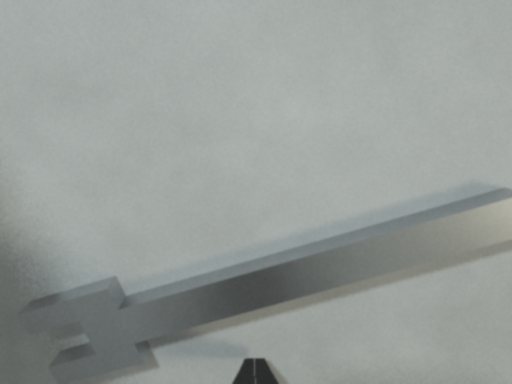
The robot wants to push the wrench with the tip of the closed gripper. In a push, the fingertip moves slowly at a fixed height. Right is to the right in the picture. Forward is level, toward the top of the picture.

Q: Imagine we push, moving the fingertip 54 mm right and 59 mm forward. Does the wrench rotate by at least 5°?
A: Yes.
